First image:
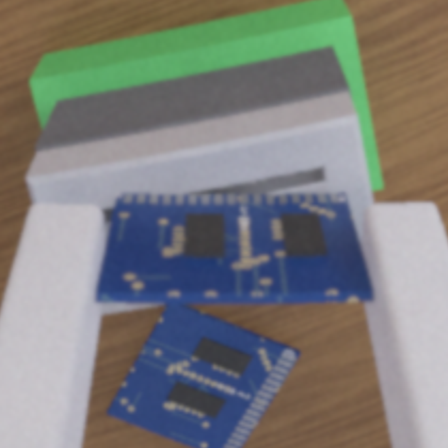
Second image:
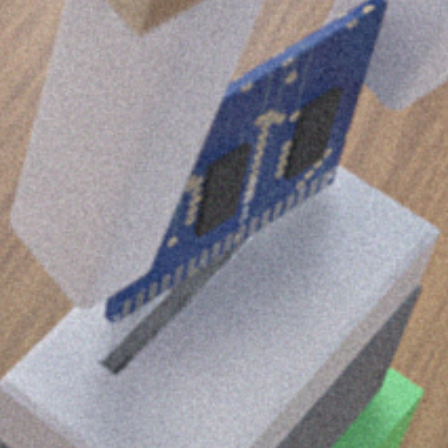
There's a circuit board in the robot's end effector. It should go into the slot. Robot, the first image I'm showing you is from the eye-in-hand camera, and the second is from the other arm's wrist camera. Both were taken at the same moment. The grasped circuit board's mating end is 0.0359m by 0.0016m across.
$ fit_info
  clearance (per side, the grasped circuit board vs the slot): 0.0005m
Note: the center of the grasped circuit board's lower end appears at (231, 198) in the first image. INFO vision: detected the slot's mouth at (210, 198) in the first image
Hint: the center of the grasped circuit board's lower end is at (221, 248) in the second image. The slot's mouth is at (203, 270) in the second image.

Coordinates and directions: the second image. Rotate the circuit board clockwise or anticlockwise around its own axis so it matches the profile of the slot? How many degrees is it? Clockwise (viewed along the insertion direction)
anticlockwise, 12°
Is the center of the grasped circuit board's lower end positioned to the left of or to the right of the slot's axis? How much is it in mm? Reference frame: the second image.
right, 1.6 mm
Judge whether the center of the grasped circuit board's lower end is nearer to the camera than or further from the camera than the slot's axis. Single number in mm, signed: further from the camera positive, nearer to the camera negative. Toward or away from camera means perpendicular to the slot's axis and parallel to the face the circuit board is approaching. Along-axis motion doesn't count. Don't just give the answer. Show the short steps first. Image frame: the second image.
The second image: leading end at (221, 248), slot at (203, 270)
The first image: leading end at (231, 198), slot at (210, 198)
Let g be the gap along the axis, d the offset away from the second image's camera, and s the offset to the right in the second image
s ≈ 1.6 mm
In the second image it looks 3.2 mm out along the axis: 0.57 g + 0.82 d - 0.01 s = 3.2
In the first image it looks 0.0 mm out along the axis: 0.4 g - 0.58 d + 0.71 s = 0.0
Solving: g = 1.4 mm, d = 2.9 mm
Answer: +2.9
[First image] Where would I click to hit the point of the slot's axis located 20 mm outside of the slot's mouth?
(209, 253)
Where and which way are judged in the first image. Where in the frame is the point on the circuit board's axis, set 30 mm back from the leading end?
(234, 287)
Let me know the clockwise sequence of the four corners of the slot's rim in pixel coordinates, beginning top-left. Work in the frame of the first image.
(95, 211), (323, 167), (325, 182), (99, 225)
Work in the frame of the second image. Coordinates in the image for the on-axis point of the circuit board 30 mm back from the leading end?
(258, 89)
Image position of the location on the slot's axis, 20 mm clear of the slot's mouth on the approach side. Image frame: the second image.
(224, 170)
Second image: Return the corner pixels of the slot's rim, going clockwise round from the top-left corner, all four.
(282, 175), (298, 186), (116, 374), (99, 362)
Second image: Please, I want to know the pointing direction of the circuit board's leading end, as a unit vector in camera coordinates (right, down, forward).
[-0.02, 0.60, 0.80]
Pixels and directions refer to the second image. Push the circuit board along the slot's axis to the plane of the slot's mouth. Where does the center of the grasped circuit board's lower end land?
(220, 254)
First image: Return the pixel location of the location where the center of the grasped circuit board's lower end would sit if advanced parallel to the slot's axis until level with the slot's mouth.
(231, 194)
